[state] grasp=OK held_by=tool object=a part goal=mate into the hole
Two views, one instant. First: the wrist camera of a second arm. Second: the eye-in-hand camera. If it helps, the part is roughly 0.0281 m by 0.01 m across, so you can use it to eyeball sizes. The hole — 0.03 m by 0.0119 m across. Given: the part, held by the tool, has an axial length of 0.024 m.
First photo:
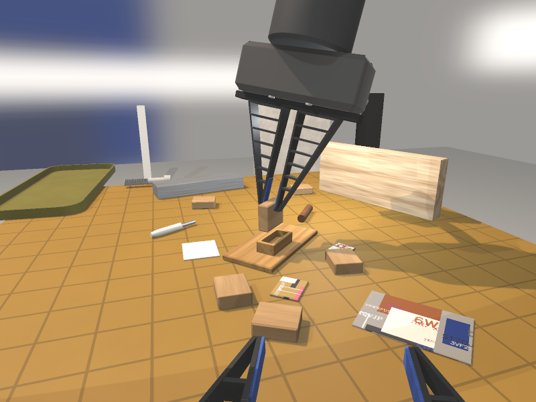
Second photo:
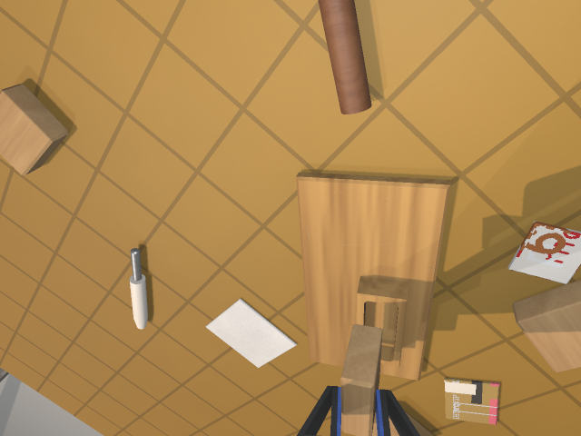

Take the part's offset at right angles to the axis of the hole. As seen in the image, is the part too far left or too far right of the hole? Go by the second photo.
Too far left
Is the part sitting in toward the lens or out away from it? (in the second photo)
out
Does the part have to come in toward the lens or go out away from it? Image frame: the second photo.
in
